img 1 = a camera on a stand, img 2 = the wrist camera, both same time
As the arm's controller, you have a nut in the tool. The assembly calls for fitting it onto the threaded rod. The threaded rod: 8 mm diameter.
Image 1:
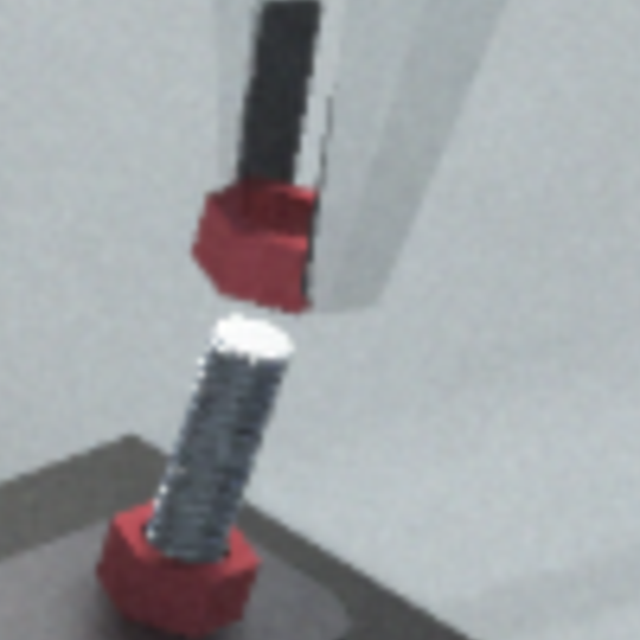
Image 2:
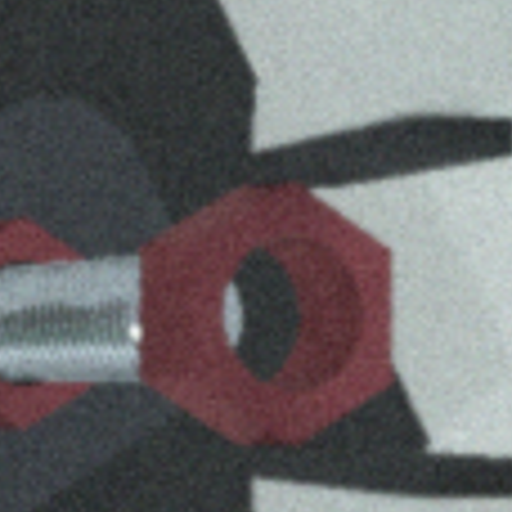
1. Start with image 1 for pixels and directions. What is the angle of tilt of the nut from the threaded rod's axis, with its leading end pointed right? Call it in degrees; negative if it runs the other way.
2

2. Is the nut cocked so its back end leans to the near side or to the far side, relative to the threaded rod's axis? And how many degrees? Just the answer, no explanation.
Near side, 1°

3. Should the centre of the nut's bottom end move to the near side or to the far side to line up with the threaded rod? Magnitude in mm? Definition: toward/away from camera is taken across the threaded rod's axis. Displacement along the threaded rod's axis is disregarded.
0 mm

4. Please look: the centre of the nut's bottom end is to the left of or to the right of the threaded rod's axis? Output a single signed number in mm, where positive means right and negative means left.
-1

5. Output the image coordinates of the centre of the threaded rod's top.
(253, 337)

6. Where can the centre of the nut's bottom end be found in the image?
(266, 277)

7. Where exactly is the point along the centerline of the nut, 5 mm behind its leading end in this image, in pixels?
(280, 230)

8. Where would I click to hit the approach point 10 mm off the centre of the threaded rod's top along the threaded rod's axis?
(284, 244)

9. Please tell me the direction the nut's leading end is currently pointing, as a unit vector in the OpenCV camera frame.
[-0.13, 0.81, 0.58]

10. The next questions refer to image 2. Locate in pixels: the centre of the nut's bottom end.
(234, 315)

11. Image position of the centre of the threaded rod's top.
(188, 317)

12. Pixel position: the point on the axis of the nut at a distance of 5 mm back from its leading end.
(278, 313)

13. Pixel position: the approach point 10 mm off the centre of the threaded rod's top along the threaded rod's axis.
(277, 314)

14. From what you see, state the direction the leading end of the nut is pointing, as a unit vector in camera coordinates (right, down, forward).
[-0.36, 0.07, 0.93]

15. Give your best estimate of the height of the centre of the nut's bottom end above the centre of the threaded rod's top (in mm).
6 mm

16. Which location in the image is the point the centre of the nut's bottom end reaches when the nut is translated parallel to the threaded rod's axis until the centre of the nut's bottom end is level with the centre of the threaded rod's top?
(178, 317)

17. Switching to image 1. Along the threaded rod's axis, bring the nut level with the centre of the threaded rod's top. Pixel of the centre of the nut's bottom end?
(247, 337)
